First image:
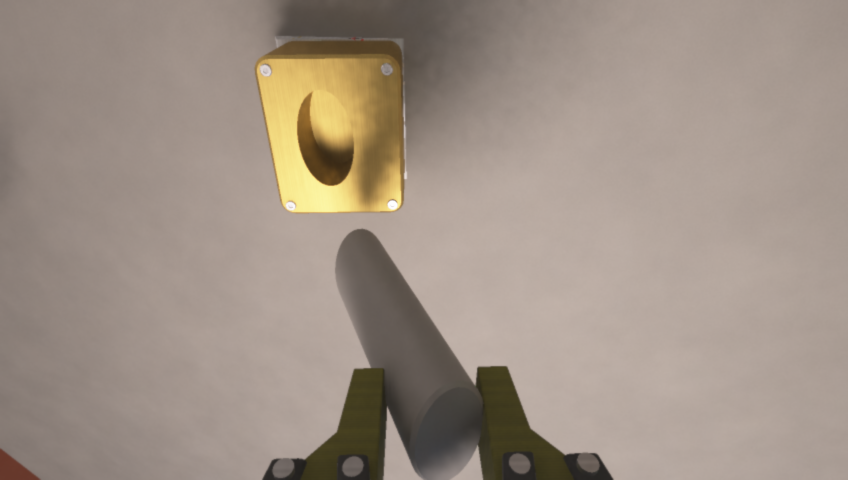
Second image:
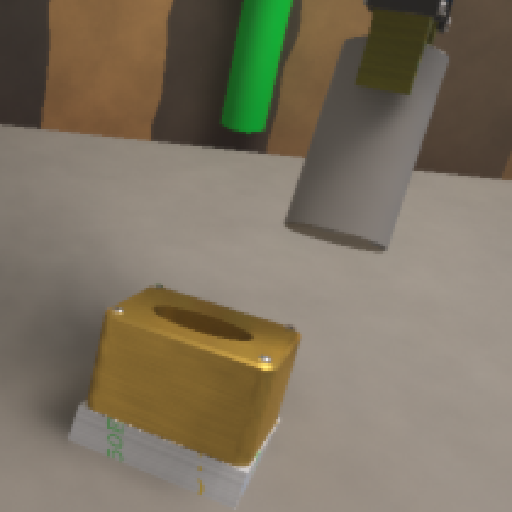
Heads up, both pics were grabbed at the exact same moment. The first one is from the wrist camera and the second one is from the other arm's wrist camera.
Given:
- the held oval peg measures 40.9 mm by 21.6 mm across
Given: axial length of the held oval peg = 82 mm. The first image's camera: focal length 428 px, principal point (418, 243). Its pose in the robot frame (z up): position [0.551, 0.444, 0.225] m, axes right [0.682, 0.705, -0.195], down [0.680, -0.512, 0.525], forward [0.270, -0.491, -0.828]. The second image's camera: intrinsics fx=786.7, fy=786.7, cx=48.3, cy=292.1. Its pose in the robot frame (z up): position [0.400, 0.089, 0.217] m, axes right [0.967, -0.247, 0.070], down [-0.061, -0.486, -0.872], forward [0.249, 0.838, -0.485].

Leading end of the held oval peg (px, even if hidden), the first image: (361, 271)
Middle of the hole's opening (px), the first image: (325, 140)
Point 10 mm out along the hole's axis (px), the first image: (321, 148)
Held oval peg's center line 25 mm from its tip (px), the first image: (380, 307)
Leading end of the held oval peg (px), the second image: (333, 238)
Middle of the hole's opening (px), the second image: (201, 322)
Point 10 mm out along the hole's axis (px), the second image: (207, 300)
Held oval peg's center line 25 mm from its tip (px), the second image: (352, 179)
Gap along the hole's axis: 45.4 mm
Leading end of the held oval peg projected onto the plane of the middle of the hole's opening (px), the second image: (302, 342)
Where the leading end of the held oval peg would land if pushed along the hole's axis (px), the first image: (370, 217)

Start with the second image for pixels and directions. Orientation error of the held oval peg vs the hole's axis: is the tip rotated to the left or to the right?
Left

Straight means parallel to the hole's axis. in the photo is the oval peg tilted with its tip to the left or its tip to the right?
left

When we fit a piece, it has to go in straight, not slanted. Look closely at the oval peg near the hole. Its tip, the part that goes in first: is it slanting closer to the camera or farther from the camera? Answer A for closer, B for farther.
A

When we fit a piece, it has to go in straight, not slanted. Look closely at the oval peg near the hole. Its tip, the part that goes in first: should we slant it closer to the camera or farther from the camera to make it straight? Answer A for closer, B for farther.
B
